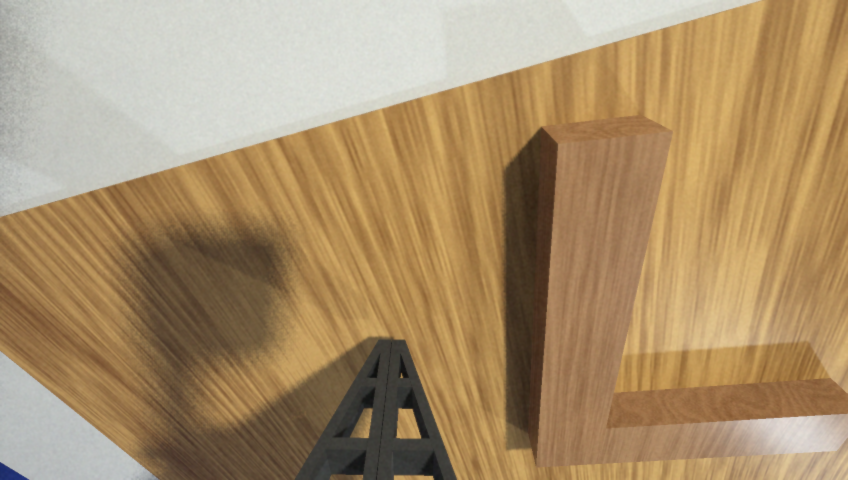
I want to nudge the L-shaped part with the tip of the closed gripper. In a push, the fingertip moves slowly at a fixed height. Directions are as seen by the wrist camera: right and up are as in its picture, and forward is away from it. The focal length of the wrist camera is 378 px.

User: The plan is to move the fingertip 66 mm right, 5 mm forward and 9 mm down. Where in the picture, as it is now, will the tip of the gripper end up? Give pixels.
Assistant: (585, 370)

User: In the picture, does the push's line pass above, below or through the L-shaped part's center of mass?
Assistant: Through it

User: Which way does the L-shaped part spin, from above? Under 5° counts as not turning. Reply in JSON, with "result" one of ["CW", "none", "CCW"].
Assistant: {"result": "none"}
